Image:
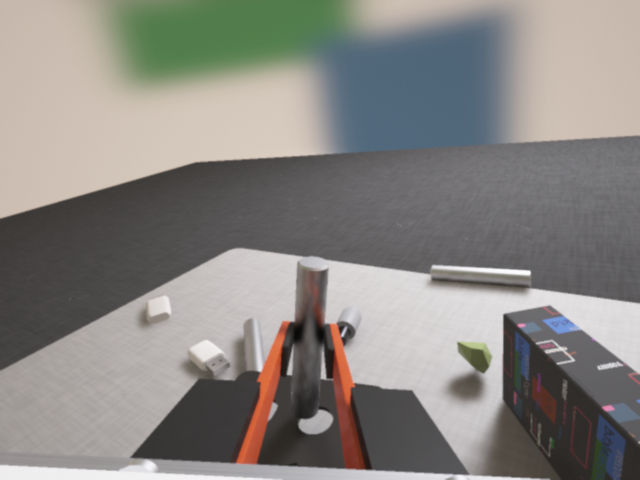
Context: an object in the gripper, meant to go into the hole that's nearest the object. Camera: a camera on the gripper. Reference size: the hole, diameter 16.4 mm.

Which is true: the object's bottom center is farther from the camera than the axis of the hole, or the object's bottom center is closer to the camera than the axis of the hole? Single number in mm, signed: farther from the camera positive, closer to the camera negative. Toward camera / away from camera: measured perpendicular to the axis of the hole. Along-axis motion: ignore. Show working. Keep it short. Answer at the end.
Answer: Bottom at [304, 410], hole at [315, 419]
Gap along the axis ≈ 4.6 mm
Pushed straight in, it lands at [306, 417]
Its miss has a component of 4.1 px farther from the camera
Scale that way ≈ 1.64 px/mm
Offset = 4.1 / 1.64 = 2.5 mm
Answer: 2.5

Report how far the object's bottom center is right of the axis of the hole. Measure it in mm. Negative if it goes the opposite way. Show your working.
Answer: Bottom at [304, 410], hole at [315, 419]
Gap along the axis ≈ 4.6 mm
Pushed straight in, it lands at [306, 417]
Its miss has a component of 8.8 px left
Scale that way ≈ 2.18 px/mm
Offset = 8.8 / 2.18 = 4.0 mm
Answer: -4.0

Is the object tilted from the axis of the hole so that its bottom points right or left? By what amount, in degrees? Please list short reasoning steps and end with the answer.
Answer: Bottom at [304, 410]
50 mm back along its center line: [310, 315]
If it were straight, that would be at [284, 317]
The difference has a component of 25.1 px right
At about 2.41 px/mm, that's 25.1 / 2.41 = 10.4 mm
Its tail end leans asin(10.4 / 50) = 12° that way, so its bottom points left
Answer: Left, 12 degrees
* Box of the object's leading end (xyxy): [292, 401, 316, 419]
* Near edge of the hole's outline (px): [318, 433]
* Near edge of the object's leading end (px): [306, 419]
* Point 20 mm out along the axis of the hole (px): [308, 384]
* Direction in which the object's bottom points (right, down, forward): [-0.06, 0.94, 0.34]
